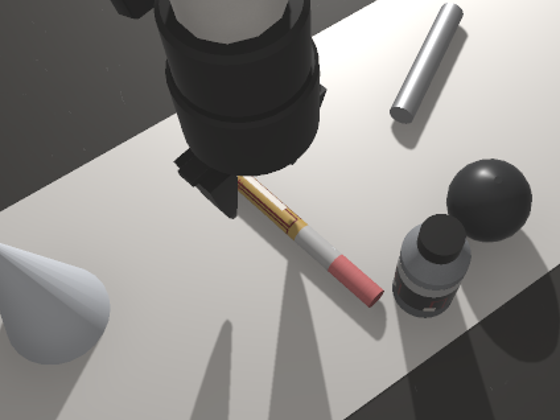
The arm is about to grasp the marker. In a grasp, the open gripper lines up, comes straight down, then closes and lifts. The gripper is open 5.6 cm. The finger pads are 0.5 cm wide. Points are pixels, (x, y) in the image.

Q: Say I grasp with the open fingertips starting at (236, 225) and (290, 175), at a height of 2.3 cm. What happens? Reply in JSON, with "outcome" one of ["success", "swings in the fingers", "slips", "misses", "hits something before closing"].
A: {"outcome": "misses"}
